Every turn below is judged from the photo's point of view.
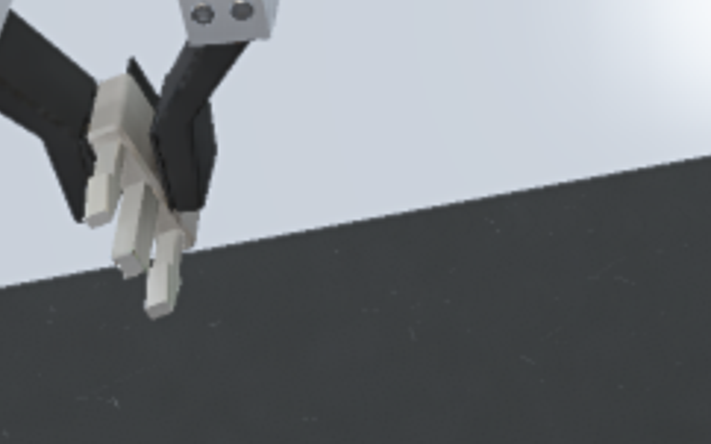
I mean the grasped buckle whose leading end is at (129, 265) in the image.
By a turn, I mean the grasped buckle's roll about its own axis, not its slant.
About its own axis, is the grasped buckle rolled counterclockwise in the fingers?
yes
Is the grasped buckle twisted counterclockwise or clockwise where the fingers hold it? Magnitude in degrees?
counterclockwise, 15.6 degrees
